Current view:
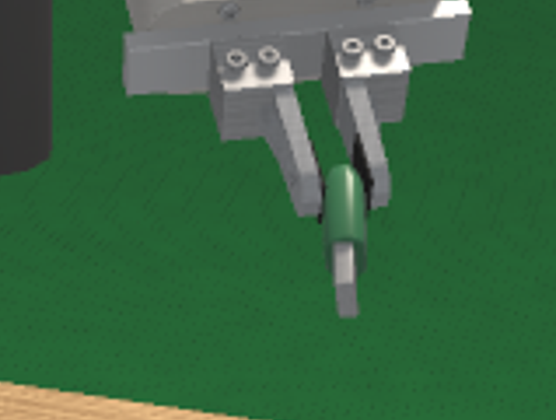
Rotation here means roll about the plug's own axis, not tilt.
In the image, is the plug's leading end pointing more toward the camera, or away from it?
toward
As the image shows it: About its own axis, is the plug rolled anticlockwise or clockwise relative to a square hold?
anticlockwise
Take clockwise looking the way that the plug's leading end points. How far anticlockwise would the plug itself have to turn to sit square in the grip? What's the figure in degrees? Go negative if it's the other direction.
+10
